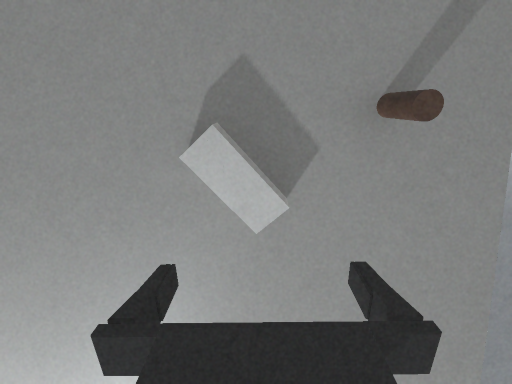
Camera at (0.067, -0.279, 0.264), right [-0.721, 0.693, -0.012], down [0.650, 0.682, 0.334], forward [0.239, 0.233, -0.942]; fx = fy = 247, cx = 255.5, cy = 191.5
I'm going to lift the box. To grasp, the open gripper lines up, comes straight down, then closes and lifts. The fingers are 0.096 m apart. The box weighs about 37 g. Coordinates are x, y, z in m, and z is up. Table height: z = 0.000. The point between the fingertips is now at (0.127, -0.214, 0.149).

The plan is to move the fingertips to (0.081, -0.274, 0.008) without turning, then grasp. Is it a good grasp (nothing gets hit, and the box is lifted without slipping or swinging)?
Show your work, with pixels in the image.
Open fingertips: (204, 120) and (300, 117)
Their height above the table: 0.008 m
Way in: clear.
The fingers overlap it by 0.020 m from their tips.
They only catch its edge, so the first finger pushes it aside.
Answer: No
